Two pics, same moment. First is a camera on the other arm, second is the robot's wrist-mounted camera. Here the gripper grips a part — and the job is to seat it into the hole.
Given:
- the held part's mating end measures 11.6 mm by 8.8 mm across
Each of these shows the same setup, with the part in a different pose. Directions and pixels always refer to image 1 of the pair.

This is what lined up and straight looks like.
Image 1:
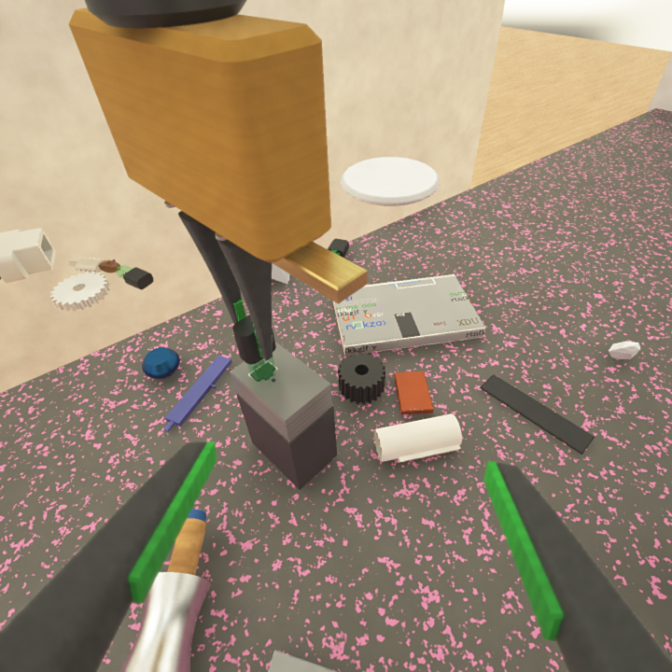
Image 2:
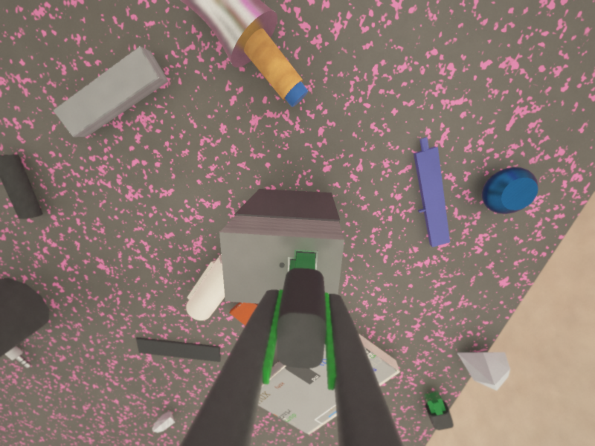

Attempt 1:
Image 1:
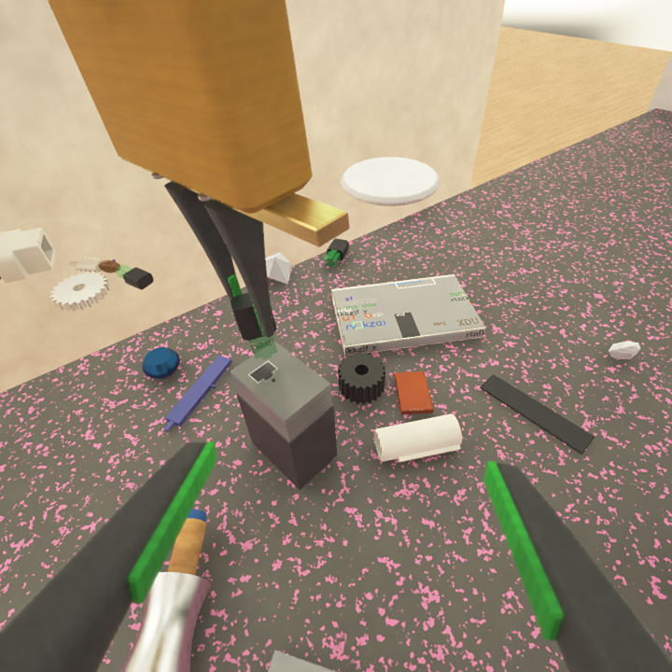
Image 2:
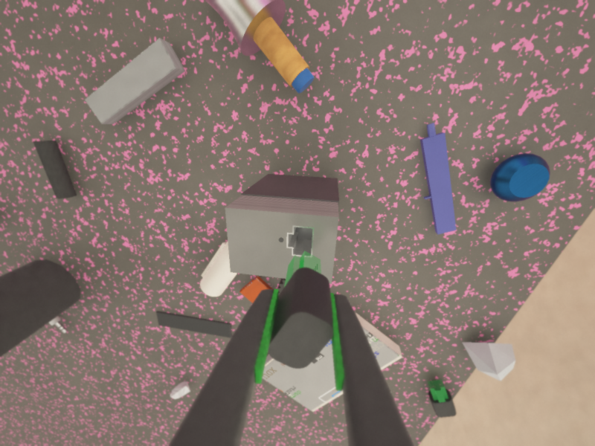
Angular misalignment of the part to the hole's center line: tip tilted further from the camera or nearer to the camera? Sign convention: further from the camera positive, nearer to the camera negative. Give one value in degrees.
-3

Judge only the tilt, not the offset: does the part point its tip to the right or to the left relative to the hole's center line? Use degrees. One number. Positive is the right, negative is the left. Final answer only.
4
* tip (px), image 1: [265, 351]
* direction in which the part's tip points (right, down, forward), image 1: [0.11, 0.74, 0.67]
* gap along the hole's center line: 0.0095 m

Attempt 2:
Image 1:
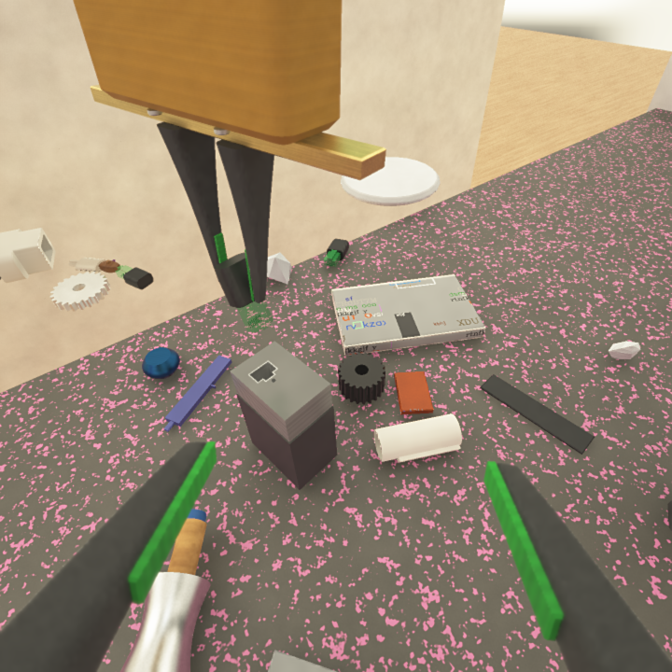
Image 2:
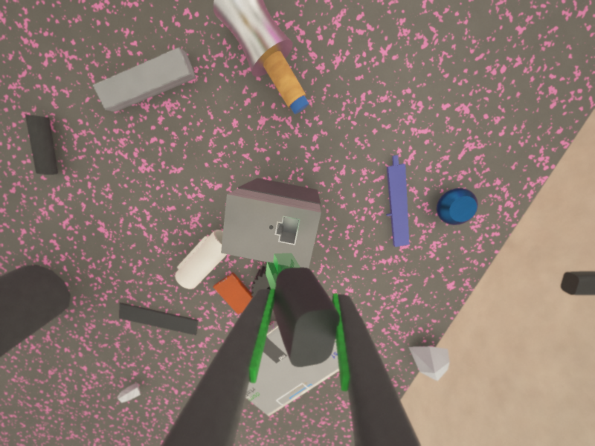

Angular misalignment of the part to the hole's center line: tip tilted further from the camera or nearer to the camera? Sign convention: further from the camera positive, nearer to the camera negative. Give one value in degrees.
-18

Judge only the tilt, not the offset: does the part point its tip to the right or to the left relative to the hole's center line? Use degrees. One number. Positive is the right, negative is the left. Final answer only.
9
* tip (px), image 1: [260, 326]
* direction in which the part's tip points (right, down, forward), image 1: [0.28, 0.84, 0.46]
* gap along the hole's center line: 0.0294 m
